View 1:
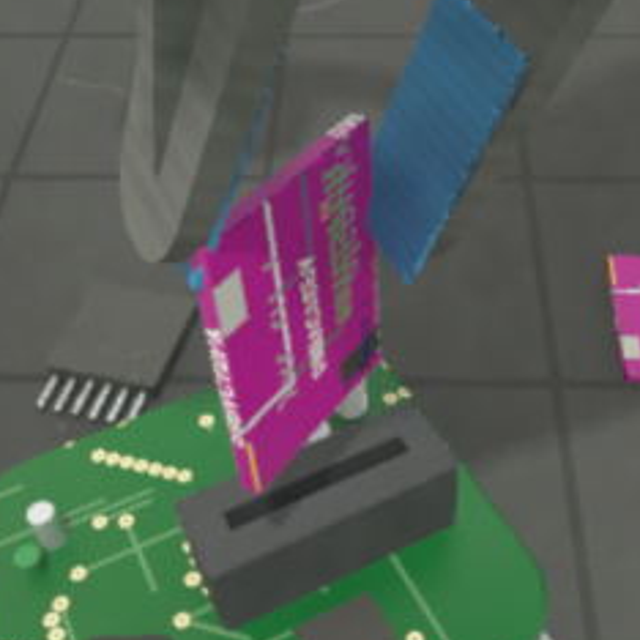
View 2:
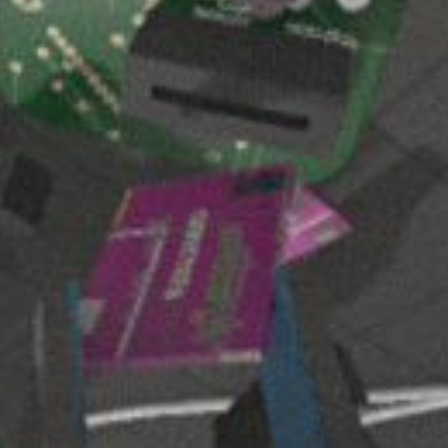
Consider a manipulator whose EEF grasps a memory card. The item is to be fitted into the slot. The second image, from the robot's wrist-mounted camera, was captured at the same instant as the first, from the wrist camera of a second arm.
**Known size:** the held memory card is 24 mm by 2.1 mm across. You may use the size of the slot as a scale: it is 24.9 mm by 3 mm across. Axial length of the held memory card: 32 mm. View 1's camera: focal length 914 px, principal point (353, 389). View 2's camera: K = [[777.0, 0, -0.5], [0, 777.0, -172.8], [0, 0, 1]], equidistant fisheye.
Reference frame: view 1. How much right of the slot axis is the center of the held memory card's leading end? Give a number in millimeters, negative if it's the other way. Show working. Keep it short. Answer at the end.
Leading end at (316, 420), slot at (317, 481)
Gap along the axis ≈ 14.0 mm
Pushed straight in, it lands at (324, 492)
Its miss has a component of 5.5 px right
Scale that way ≈ 8.0 px/mm
Offset = 5.5 / 8.0 = 0.7 mm
Final answer: 0.7

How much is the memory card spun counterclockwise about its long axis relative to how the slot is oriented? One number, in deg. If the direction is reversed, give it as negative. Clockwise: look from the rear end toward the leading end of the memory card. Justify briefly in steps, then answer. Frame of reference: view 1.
Across its leading end, its midline runs from (308, 416) to (323, 424)
Matched to the slot, that would run from (312, 414) to (320, 426)
So it's rolled about 29° counterclockwise
Final answer: 29

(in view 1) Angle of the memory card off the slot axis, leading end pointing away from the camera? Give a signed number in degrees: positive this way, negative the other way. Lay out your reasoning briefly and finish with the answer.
If it were straight, the memory card would be seen about 40° from end-on
It's seen about 43° from end-on
Its rear end leans 43 - 40 = 3° away from the camera, so its leading end points towards the camera
Final answer: -3

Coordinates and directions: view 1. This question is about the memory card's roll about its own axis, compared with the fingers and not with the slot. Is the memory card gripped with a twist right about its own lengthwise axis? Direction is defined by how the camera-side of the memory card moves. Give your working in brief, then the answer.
Across its leading end, its midline runs from (308, 416) to (323, 424)
Square in the fingers, that would run from (311, 414) to (320, 426)
So it's rolled about 26° right
Final answer: Yes

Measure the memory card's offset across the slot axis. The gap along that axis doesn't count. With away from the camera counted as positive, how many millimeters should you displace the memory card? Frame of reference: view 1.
1.9 mm

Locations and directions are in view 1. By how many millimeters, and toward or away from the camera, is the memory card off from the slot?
1.9 mm toward the camera.
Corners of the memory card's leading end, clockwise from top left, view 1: (366, 354), (381, 360), (257, 496), (242, 488)
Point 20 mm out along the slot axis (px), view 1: (303, 373)
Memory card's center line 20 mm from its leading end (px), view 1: (298, 282)
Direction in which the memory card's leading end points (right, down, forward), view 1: [0.06, 0.70, 0.71]
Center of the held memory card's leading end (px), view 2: (210, 180)
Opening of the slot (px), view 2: (230, 109)
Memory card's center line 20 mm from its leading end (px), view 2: (179, 285)
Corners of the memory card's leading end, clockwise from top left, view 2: (129, 187), (292, 159), (296, 170), (134, 197)
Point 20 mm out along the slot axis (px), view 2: (204, 200)
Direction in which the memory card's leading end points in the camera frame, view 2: [0.39, -0.27, 0.88]
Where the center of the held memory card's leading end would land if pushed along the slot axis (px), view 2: (227, 118)

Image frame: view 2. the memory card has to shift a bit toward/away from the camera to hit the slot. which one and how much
toward, 2.0 mm

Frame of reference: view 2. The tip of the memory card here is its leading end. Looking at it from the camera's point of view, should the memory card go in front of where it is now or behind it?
front
